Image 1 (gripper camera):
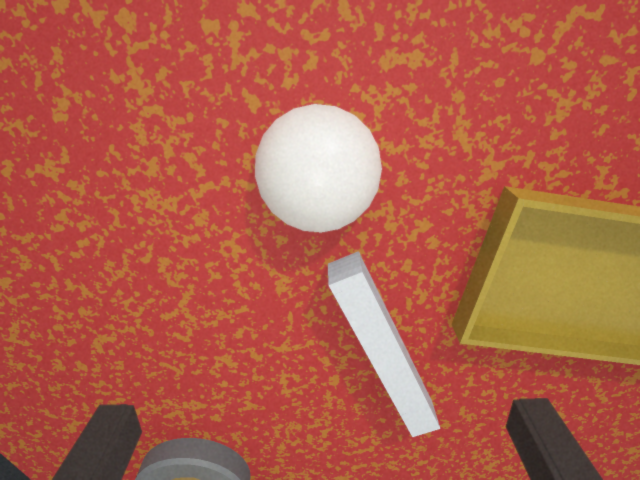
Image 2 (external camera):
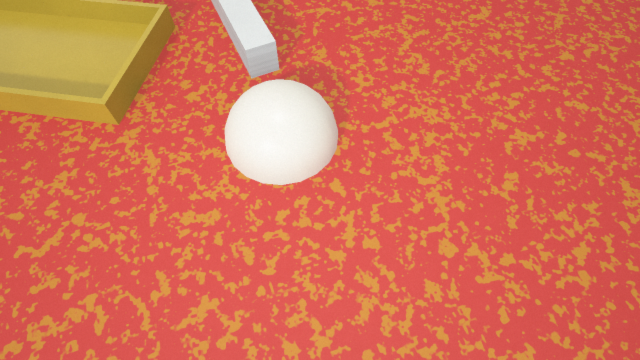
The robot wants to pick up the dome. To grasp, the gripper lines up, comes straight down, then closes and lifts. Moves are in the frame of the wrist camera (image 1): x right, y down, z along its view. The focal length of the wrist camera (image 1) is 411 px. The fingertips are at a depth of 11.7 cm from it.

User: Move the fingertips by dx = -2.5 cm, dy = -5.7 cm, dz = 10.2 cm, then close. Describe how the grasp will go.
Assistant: A finger catches its edge, and pushes it aside.

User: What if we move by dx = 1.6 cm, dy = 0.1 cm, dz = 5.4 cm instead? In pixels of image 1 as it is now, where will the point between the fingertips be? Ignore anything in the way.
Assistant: (360, 363)

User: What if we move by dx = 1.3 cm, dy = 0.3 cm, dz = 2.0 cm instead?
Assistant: (360, 397)

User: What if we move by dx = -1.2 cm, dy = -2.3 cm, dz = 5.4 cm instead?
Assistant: (292, 303)

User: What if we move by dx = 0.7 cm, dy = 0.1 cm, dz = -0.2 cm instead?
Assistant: (348, 422)

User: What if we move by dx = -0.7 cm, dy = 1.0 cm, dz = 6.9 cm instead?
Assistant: (307, 372)

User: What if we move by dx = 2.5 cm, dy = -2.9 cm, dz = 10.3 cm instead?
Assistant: (368, 279)

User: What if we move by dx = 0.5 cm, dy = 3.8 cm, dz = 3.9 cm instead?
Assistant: (335, 471)
